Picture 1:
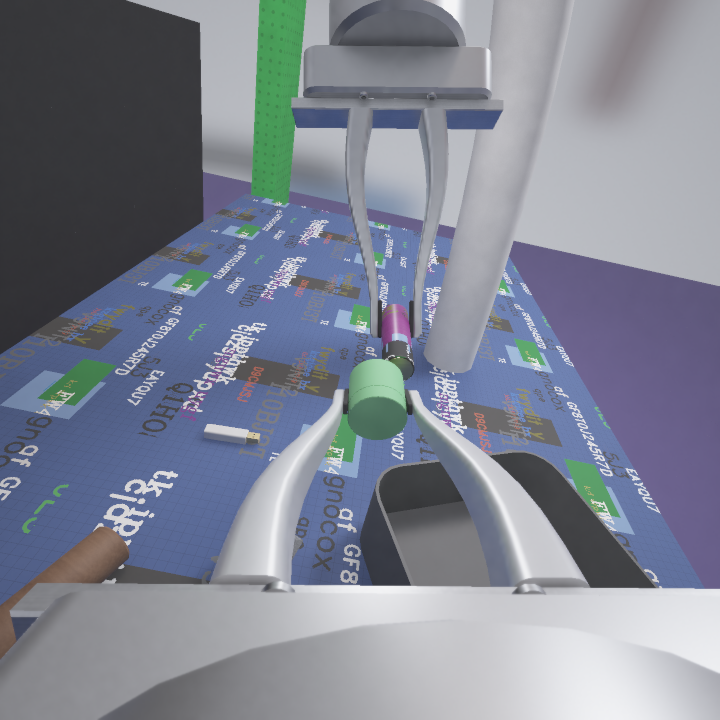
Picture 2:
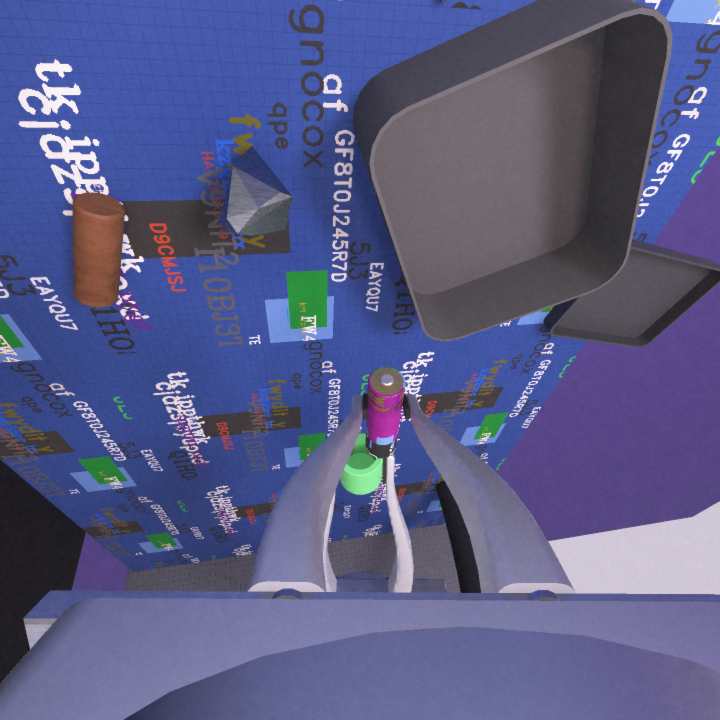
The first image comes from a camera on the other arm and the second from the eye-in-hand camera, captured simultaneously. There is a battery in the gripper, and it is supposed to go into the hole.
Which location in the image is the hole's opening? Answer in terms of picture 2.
[359, 453]

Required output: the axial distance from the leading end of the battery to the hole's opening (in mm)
7.8

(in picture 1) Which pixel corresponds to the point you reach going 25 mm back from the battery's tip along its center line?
[396, 340]

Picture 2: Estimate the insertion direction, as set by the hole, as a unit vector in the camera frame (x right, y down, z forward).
[0.01, 0.63, 0.78]

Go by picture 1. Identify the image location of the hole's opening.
[376, 380]

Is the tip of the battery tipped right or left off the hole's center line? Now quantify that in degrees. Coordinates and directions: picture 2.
1 deg left

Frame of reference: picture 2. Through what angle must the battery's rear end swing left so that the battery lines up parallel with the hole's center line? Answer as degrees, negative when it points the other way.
+1

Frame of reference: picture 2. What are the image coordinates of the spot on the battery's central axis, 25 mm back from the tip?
[383, 416]

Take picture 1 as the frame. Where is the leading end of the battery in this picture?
[398, 370]

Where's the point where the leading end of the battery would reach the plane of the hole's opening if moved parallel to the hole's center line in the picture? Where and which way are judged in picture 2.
[380, 452]

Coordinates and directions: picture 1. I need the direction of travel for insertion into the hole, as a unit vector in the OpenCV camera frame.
[0.00, 0.58, -0.82]

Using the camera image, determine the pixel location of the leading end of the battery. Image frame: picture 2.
[380, 445]

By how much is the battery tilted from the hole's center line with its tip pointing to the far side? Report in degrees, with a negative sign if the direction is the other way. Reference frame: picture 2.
-1

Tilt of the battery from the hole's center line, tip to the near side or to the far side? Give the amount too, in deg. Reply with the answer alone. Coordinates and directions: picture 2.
1 deg to the near side

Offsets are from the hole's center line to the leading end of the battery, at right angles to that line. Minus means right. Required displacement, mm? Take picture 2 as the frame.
9.9 mm

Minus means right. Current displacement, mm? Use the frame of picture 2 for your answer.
-9.9 mm

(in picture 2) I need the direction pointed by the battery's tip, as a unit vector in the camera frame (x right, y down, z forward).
[-0.01, 0.64, 0.77]

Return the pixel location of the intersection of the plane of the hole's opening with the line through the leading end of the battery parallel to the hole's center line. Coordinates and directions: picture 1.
[399, 381]

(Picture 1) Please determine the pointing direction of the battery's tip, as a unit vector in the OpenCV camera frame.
[-0.03, 0.56, -0.83]

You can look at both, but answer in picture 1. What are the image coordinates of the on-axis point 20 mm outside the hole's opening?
[375, 353]

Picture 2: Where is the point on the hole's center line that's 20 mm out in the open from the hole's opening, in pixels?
[359, 433]
